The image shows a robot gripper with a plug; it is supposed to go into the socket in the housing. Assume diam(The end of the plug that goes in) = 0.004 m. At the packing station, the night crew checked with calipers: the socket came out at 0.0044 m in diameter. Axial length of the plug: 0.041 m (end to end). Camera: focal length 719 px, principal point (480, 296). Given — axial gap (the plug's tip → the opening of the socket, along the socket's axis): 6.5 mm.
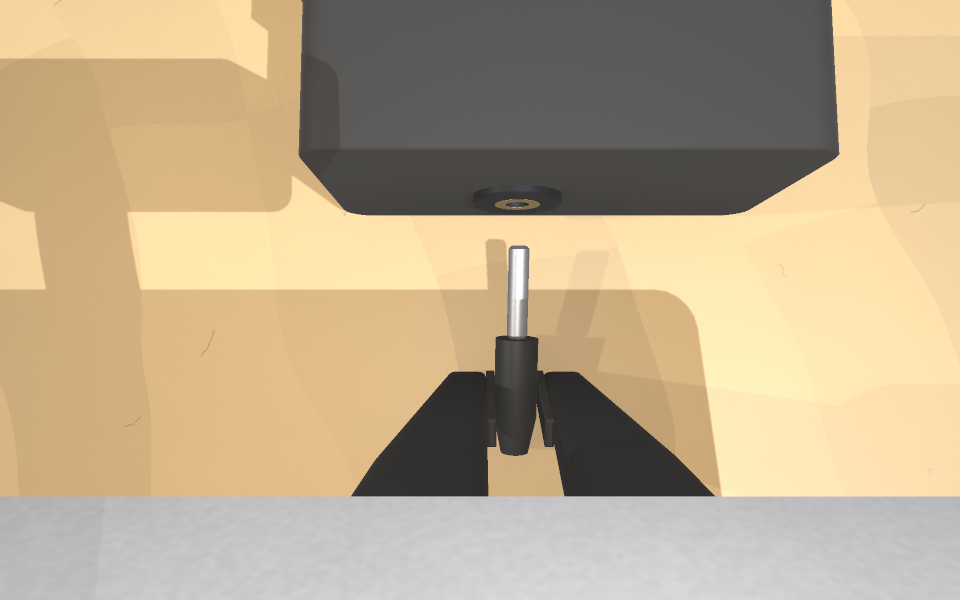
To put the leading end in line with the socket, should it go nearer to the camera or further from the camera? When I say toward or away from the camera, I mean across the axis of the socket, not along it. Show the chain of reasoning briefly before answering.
Leading end at (519, 245), socket at (517, 204)
Gap along the axis ≈ 6.5 mm
Pushed straight in, it lands at (519, 212)
Its miss has a component of 7.7 px further from the camera
Scale that way ≈ 1.18 px/mm
Offset = 7.7 / 1.18 = 6.5 mm
Final answer: Nearer
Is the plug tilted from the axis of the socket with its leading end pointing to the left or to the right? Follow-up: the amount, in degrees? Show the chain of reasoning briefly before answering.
Leading end at (519, 245)
30 mm back along its center line: (515, 398)
If it were straight, that would be at (520, 402)
The difference has a component of 4.7 px to the left
At about 5.21 px/mm, that's 4.7 / 5.21 = 0.9 mm
Its back end leans asin(0.9 / 30) = 2° that way, so its leading end points to the right
Final answer: Right, 2 degrees
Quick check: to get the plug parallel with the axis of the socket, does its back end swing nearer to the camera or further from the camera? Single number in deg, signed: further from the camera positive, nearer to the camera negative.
-11
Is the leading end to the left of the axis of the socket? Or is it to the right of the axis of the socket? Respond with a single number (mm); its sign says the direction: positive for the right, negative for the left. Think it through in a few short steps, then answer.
Leading end at (519, 245), socket at (517, 204)
Gap along the axis ≈ 6.5 mm
Pushed straight in, it lands at (519, 212)
Its miss has a component of 1.6 px to the right
Scale that way ≈ 5.3 px/mm
Offset = 1.6 / 5.3 = 0.3 mm
Final answer: 0.3
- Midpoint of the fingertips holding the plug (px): (514, 381)
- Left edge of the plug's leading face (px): (511, 245)
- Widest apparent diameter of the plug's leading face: 14 px
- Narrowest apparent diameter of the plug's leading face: 0 px
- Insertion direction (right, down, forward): [0.00, -0.99, 0.10]
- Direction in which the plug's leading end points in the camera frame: [0.02, -1.00, -0.09]
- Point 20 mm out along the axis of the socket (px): (517, 312)
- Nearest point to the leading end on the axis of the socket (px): (517, 239)
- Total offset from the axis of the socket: 6.5 mm
